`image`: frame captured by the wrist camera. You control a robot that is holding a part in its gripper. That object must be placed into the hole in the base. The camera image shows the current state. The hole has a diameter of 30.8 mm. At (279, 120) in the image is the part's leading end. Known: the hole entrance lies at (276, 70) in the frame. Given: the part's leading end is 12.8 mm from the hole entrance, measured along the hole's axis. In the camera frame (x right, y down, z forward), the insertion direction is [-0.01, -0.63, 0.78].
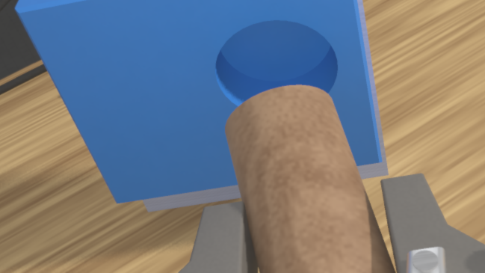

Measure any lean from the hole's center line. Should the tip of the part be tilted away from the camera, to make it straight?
Yes
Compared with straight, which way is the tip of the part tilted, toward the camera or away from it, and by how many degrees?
Toward the camera, 14°
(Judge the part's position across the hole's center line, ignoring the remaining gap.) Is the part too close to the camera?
No.
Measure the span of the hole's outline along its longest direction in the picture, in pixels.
122 px
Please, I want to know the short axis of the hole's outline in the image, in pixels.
95 px
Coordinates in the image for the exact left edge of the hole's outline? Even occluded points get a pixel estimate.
(215, 73)
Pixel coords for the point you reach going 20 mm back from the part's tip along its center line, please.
(301, 192)
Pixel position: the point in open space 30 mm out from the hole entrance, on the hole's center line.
(280, 156)
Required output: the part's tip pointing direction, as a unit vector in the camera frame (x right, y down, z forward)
[-0.23, -0.77, 0.59]
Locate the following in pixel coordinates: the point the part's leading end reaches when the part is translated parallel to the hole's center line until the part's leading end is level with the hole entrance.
(278, 85)
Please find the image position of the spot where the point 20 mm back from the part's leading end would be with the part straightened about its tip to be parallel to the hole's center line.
(282, 181)
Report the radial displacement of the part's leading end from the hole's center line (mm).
4.9 mm
